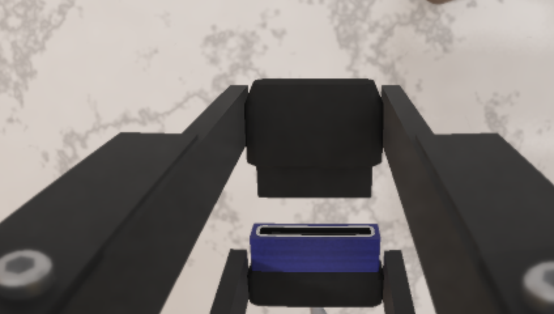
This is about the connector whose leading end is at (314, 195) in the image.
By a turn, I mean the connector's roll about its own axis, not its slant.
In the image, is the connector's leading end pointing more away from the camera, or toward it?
Away
